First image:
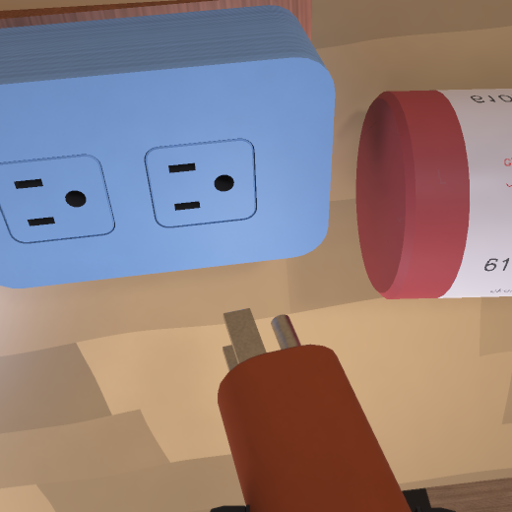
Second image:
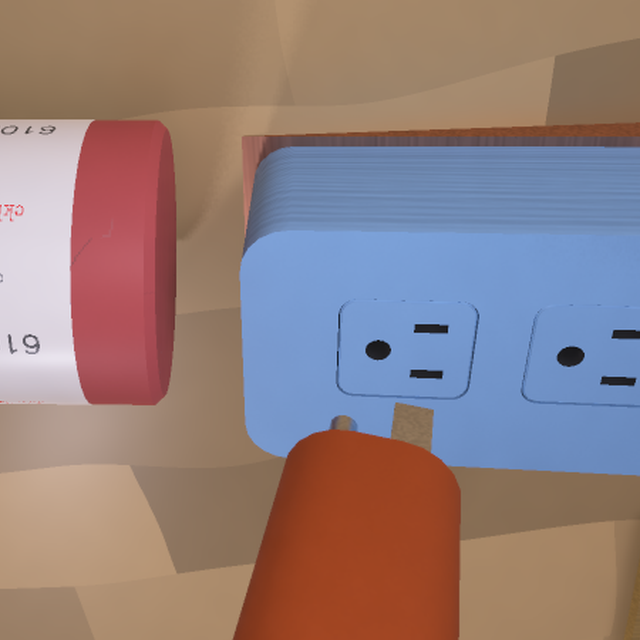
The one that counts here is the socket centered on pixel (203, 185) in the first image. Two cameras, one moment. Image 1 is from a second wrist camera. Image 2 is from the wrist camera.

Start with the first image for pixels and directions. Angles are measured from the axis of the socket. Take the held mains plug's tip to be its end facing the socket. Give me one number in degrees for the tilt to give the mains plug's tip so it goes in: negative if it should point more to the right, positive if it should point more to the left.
-9°
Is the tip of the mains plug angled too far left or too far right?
Too far left
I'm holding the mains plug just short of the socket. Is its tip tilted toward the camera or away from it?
Toward the camera.
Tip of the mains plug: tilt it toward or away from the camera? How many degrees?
Away, 6°
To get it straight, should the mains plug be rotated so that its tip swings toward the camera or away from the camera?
Away from the camera
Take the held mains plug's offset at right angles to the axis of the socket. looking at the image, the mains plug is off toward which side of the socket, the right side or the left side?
the right side
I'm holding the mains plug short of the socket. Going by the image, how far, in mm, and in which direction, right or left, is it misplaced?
8 mm, right
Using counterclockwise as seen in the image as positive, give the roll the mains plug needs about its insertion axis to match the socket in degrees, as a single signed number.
4
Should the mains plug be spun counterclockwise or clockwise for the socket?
Counterclockwise
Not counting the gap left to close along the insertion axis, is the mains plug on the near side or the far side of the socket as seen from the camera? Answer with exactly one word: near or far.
far
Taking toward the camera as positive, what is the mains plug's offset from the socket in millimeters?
-14 mm
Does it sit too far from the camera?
Yes.
